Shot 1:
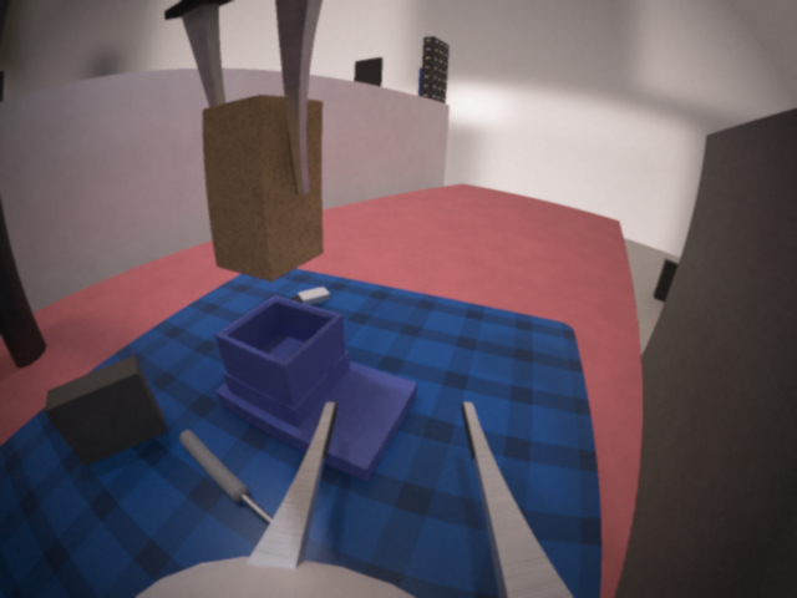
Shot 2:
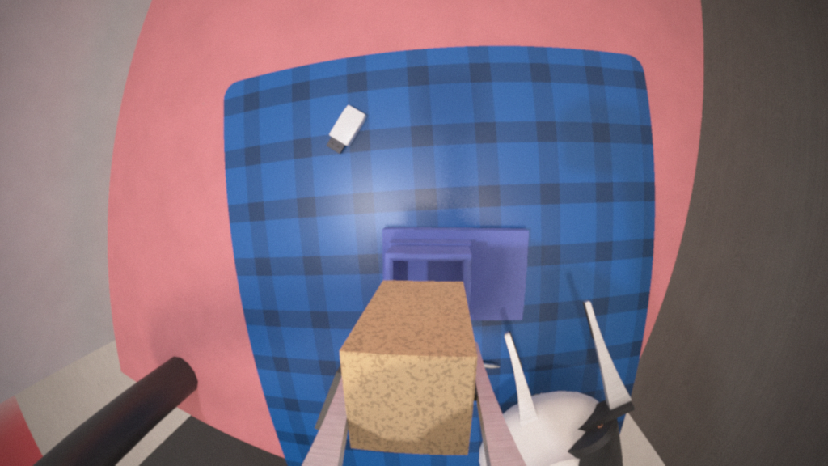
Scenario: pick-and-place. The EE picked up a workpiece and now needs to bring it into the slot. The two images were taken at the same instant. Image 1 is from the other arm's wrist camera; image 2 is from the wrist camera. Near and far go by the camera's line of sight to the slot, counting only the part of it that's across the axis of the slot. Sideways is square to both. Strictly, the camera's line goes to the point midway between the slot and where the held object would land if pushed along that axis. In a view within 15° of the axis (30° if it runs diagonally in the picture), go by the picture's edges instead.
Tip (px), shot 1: [270, 260]
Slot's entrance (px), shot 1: [278, 324]
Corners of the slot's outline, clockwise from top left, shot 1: [225, 332], [275, 299], [332, 316], [283, 358]
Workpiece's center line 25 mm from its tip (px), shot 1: [265, 215]
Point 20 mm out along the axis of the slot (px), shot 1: [274, 294]
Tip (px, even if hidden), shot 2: [422, 317]
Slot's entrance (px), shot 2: [427, 295]
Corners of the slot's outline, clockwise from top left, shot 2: [392, 261], [464, 262], [461, 328], [393, 326]
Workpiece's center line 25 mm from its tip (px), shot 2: [419, 336]
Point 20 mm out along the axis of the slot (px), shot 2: [426, 306]
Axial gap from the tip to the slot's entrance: 40.5 mm
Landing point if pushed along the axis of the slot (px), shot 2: [426, 294]
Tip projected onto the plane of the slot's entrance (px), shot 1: [278, 323]
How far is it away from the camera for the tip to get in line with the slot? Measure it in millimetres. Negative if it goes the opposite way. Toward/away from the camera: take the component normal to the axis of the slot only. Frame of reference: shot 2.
+0.9
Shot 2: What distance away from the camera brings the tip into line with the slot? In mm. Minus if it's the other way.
+0.9
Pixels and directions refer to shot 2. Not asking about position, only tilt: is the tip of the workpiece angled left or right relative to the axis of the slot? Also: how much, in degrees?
Left, 0.1°
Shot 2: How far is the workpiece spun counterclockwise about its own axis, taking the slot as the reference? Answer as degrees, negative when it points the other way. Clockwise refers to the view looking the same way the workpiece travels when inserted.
0.0
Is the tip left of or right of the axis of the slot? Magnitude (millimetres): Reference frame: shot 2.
Left, 1.0 mm
